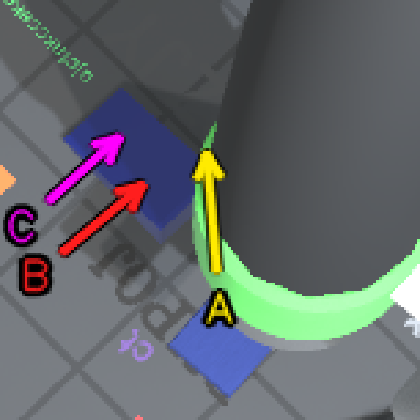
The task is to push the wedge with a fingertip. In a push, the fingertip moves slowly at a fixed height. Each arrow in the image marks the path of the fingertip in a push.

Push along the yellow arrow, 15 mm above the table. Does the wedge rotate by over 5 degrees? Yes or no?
Yes
